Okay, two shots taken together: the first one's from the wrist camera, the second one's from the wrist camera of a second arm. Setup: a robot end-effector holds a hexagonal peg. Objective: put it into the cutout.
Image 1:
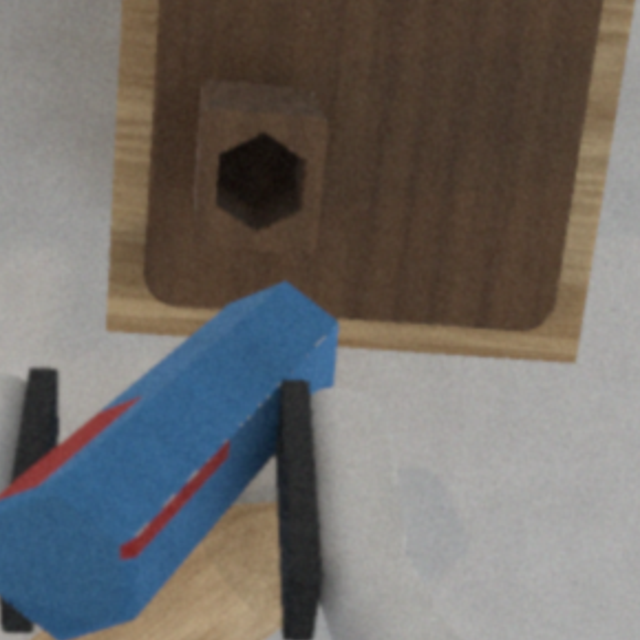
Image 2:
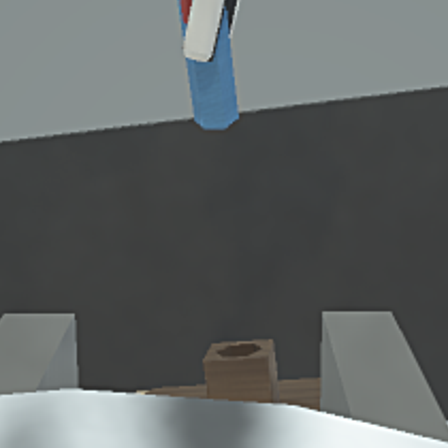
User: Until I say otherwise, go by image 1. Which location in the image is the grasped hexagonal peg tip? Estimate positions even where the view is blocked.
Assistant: (284, 341)

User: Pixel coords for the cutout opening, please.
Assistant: (260, 182)

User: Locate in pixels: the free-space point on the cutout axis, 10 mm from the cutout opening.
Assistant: (263, 198)

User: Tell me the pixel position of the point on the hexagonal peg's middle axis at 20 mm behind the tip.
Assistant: (206, 418)

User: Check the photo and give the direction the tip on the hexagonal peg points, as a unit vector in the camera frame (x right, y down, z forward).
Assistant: [0.29, -0.36, 0.89]

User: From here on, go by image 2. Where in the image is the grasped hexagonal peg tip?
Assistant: (216, 121)

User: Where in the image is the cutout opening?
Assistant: (238, 350)

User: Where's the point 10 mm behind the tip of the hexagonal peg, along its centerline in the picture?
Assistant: (212, 87)

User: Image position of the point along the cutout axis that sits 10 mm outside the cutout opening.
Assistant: (234, 317)

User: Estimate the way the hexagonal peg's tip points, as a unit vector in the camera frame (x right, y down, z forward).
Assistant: [0.08, 0.82, 0.57]

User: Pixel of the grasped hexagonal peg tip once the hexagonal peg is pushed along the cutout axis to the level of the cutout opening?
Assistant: (243, 350)

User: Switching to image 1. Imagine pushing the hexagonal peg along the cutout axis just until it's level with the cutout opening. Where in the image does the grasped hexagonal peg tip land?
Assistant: (256, 193)

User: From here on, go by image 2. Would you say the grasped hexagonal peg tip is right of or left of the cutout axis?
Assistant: Right

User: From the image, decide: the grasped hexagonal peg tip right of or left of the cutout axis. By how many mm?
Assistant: 1.4 mm right

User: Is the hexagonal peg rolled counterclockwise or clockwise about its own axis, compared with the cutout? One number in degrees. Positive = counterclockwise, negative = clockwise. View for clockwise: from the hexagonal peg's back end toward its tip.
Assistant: 1

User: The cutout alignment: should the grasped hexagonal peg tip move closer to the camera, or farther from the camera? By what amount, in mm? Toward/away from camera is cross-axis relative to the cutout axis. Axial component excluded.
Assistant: 0.7 mm farther

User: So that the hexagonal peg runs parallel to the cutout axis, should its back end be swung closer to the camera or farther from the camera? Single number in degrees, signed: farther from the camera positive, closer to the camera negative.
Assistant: 22

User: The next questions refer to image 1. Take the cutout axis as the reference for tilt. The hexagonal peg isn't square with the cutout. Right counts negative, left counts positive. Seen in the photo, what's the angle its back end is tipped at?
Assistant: 22°
